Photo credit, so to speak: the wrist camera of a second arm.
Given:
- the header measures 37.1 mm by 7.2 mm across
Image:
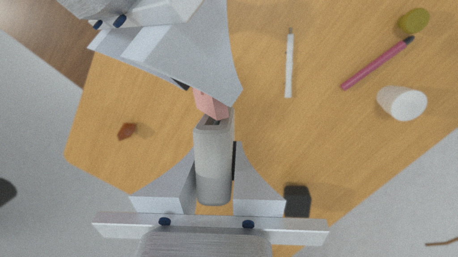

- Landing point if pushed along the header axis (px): (211, 114)
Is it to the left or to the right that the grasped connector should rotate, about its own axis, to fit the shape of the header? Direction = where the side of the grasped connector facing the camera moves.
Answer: Left
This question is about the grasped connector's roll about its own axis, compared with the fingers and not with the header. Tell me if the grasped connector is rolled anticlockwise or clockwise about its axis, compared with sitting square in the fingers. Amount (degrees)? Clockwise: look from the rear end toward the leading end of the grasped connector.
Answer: Clockwise, 15.0°
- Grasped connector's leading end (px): (211, 112)
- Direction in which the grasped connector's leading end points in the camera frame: [0.17, 0.93, 0.34]
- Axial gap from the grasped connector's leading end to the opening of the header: 1.2 mm
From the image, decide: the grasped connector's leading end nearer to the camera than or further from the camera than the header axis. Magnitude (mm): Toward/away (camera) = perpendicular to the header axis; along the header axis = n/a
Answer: Hard to tell from this view: probably between 4.0 mm nearer and 6.0 mm further. I'd look again from closer, or from another side.
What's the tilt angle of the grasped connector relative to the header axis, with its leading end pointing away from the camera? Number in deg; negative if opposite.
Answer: 1.4
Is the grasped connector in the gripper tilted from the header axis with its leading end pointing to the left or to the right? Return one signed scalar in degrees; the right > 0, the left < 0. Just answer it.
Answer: 9.4
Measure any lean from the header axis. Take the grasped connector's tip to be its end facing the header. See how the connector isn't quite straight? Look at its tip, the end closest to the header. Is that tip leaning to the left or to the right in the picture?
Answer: Right
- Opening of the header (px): (216, 115)
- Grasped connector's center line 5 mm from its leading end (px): (209, 104)
